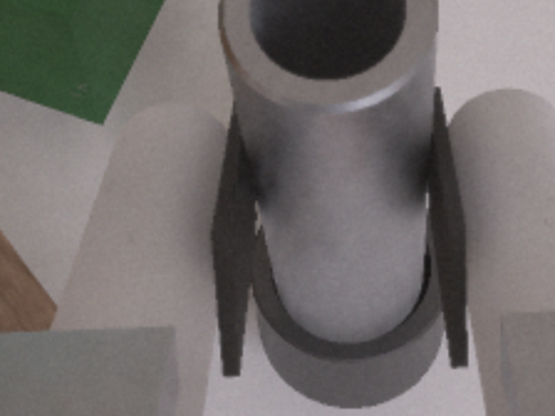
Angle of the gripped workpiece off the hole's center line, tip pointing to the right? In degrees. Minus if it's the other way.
1
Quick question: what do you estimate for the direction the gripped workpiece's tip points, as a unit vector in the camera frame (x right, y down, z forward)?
[0.04, 0.42, 0.91]
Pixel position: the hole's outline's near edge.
(351, 341)
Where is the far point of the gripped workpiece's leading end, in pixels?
(347, 201)
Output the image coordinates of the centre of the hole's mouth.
(350, 264)
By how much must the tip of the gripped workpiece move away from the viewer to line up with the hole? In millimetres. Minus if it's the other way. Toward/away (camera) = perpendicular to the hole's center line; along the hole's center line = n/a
1.8
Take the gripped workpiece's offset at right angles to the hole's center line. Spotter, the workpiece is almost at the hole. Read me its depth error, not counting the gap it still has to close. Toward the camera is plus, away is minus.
+1.8 mm
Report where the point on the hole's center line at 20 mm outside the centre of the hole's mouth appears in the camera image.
(349, 201)
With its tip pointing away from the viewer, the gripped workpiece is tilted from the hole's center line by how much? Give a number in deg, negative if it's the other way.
4
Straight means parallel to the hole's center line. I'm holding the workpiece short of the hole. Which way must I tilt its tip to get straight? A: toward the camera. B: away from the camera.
A
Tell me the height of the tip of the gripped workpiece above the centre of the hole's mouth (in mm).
2.4
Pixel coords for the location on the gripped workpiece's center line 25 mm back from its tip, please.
(343, 203)
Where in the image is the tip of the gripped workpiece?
(348, 271)
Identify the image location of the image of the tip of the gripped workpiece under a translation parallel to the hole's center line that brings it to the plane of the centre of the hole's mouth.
(348, 277)
